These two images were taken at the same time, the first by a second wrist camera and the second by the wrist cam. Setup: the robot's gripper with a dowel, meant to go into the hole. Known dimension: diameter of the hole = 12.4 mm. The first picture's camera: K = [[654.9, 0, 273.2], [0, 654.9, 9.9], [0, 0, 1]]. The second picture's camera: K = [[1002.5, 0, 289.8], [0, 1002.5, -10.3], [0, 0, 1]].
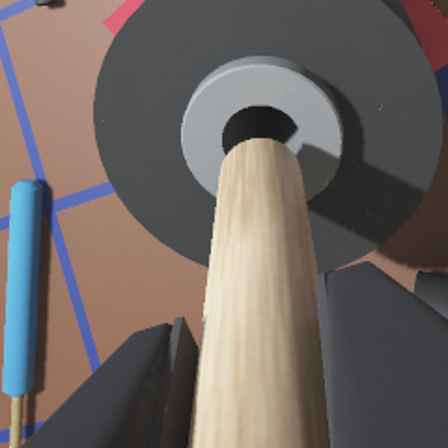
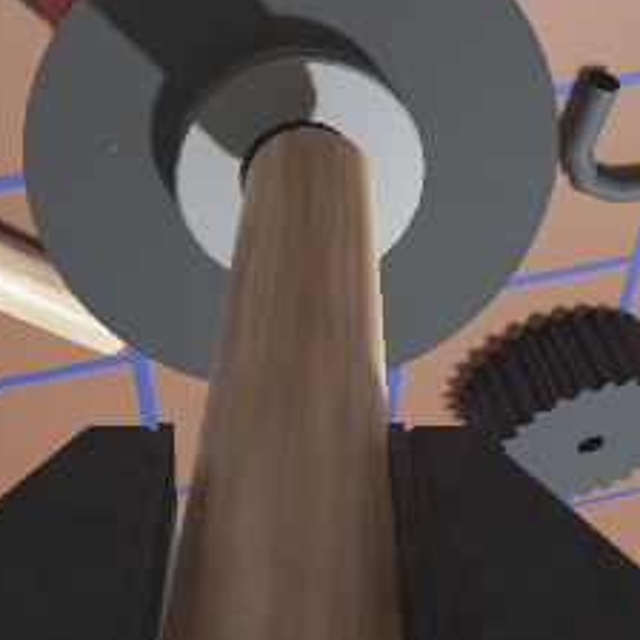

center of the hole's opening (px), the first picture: (261, 142)
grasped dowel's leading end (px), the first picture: (260, 176)
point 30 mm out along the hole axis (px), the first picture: (237, 269)
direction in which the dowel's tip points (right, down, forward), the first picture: [-0.03, -0.19, 0.98]
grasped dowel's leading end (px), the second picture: (310, 184)
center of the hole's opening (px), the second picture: (300, 177)
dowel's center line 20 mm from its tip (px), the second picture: (302, 315)
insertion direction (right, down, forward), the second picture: [-0.07, -0.26, 0.96]
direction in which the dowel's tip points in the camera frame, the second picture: [0.05, -0.30, 0.95]
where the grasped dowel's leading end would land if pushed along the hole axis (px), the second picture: (304, 156)
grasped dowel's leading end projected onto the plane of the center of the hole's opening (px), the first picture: (264, 155)

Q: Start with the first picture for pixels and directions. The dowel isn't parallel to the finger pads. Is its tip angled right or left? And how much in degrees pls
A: 2.8° left

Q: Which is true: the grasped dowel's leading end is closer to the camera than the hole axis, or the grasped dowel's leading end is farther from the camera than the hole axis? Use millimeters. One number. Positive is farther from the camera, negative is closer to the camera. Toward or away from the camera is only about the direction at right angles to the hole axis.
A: 2

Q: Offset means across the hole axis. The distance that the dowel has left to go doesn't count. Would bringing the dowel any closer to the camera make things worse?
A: No

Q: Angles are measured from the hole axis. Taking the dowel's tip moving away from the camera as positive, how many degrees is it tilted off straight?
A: 5.6°

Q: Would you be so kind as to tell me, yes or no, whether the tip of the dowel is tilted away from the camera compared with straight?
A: Yes

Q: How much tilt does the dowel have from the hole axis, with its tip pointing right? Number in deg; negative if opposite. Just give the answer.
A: -4.8
